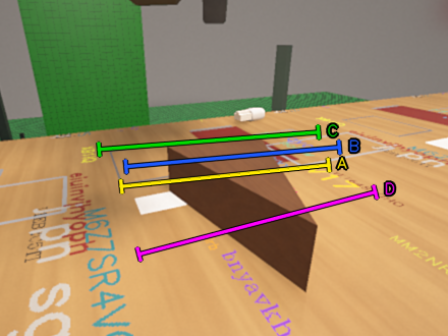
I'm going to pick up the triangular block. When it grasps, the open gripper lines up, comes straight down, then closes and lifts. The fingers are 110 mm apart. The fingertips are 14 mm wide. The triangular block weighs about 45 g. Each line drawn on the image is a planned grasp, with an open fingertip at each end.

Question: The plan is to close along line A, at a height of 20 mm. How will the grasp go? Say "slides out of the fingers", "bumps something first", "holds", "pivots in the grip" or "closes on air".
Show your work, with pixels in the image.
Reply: Open fingertips: [121, 186] and [328, 165]
Way in: clear.
The fingers overlap it by 9 mm from their tips.
Width at the pads: 43 mm
Once gripped, the pads press on it about 20° from head-on.
Weight: about 45 g
Center of mass: [236, 184], 1 mm horizontally from the middle of where it's gripped
The pads can hold that.
Answer: holds
